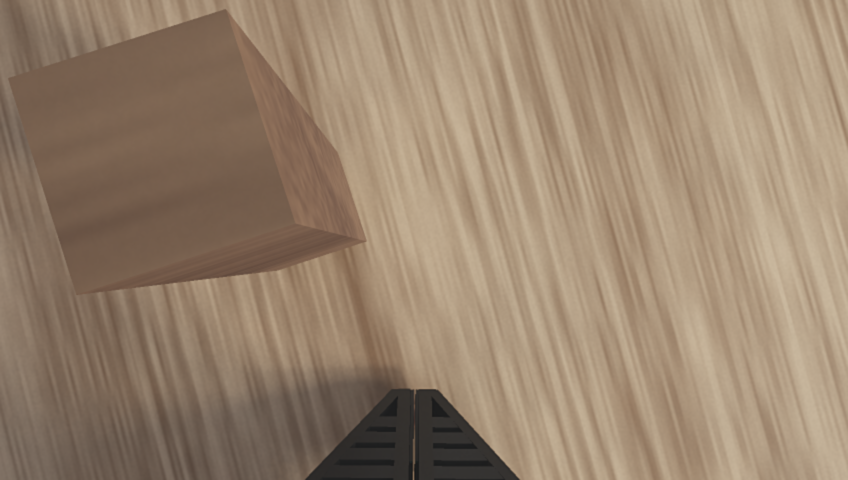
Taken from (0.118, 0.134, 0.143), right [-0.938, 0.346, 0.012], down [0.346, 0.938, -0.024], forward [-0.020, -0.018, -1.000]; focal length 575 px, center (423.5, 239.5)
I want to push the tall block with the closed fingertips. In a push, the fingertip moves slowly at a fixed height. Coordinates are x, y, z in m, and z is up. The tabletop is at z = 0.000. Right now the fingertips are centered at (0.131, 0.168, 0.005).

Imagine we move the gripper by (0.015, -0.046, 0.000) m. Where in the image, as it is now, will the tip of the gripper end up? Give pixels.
(288, 249)

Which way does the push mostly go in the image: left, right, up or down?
up

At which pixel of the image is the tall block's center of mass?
(262, 193)

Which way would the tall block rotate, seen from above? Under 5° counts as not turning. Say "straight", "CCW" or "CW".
CW
